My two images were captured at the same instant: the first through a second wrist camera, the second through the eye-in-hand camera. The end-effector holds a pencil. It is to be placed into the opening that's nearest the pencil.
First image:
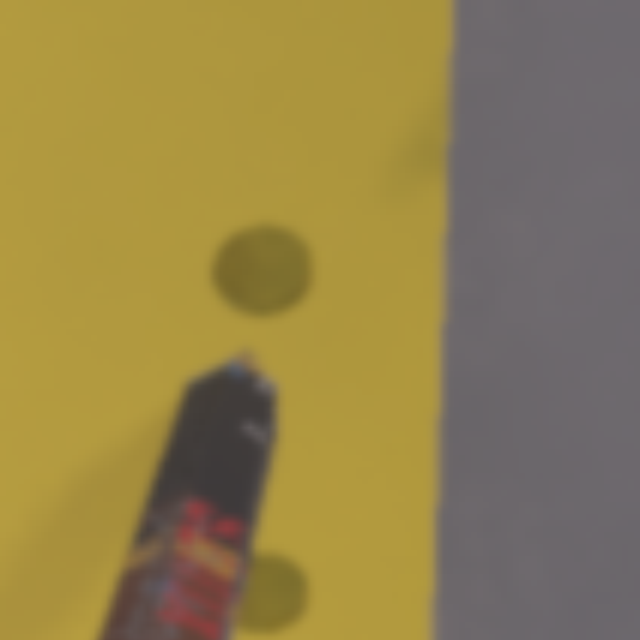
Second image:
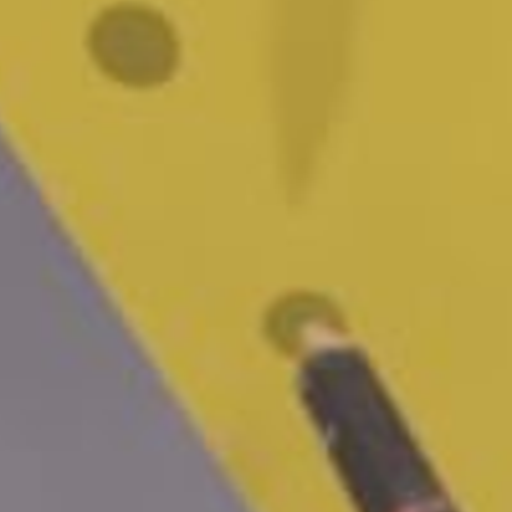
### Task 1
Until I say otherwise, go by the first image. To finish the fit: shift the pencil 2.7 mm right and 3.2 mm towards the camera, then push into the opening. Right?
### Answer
No. Tilt the pencil's back end 8 deg right and 8 deg away from the camera, pivoting on its leading end. Then make that move, and push it straight in.
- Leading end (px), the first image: (247, 354)
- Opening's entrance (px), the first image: (263, 271)
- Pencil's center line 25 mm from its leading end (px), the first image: (218, 454)
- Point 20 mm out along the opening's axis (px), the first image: (289, 364)
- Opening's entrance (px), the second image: (304, 330)
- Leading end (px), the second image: (303, 320)
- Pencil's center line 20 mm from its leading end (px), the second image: (351, 409)
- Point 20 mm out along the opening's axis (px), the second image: (305, 414)
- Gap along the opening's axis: 8.7 mm
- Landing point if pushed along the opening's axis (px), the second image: (302, 287)
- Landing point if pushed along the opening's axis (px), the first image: (237, 314)
